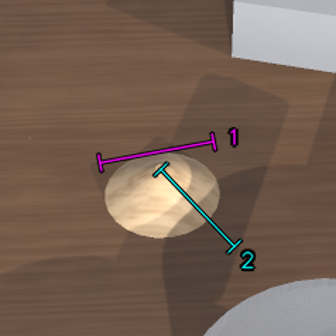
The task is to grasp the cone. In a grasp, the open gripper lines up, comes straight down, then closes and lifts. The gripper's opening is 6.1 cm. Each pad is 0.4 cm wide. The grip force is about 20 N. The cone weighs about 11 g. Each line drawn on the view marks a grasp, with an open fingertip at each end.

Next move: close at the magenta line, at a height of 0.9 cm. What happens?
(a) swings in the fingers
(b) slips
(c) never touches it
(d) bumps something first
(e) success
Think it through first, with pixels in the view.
Open fingertips: (100, 162) and (213, 141)
Way in: clear.
Between the pads: nothing. They close 0.1 cm short of it.
Answer: c
